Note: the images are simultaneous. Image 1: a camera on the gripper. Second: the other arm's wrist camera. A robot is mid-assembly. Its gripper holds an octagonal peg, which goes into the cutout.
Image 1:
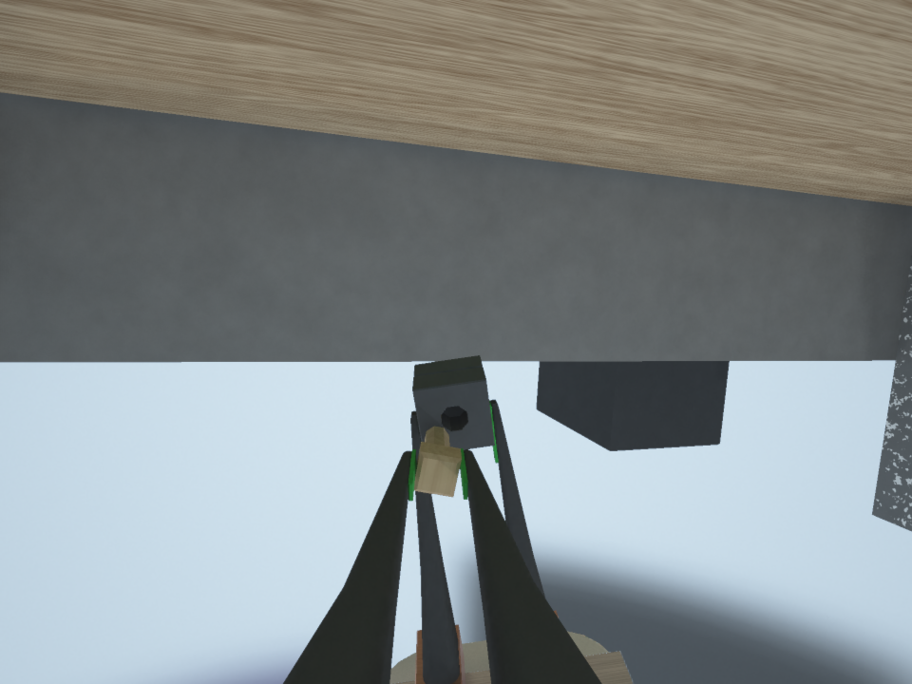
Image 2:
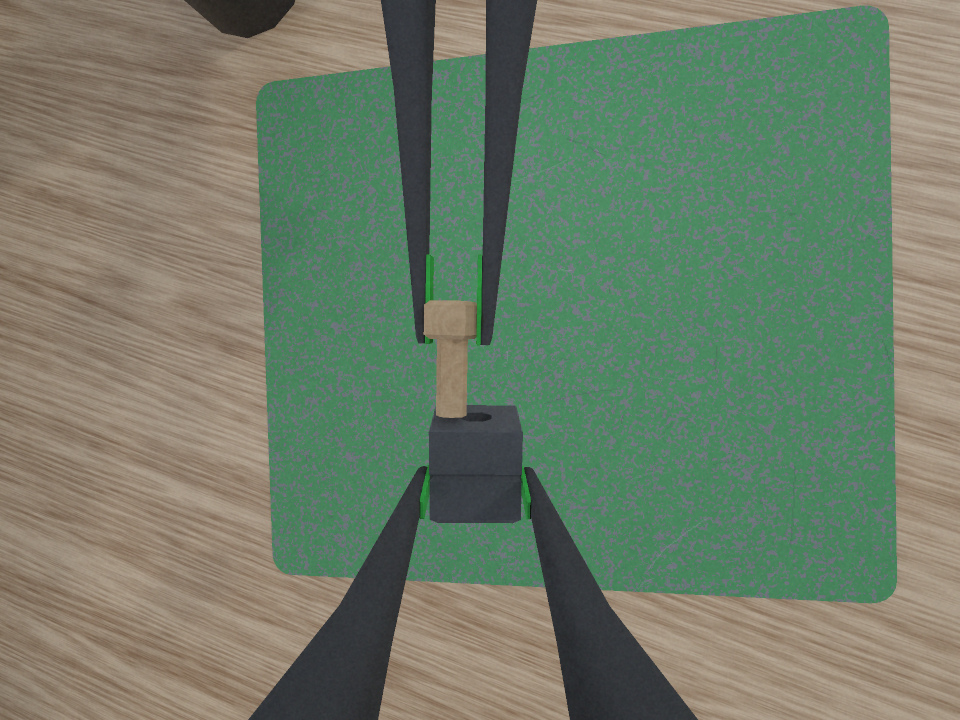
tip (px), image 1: (436, 437)
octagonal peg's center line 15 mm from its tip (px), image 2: (452, 353)
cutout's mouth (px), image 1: (454, 418)
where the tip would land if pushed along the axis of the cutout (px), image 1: (436, 435)
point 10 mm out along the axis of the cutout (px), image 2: (476, 377)
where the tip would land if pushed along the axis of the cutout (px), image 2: (451, 422)
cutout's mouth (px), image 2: (475, 416)
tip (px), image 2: (451, 415)
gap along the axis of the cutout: 1.7 mm
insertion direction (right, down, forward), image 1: [-0.04, -0.30, 0.95]
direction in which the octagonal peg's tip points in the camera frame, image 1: [-0.04, -0.17, 0.98]
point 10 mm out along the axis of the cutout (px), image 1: (455, 434)

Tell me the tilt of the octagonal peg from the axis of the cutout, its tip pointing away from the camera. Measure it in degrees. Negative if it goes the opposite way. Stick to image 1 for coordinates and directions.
+7

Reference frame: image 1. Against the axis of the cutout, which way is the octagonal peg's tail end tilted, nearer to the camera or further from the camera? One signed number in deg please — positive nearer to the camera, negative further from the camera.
+7

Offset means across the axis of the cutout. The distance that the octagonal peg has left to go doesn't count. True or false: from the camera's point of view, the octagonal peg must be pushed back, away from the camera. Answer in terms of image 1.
False

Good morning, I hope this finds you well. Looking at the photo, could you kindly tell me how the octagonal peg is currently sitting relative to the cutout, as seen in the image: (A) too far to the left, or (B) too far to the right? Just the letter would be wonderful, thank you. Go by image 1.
A

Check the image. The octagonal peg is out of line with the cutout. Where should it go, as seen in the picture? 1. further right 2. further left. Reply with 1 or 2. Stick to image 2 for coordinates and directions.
1

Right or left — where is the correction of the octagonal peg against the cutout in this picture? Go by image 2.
Right
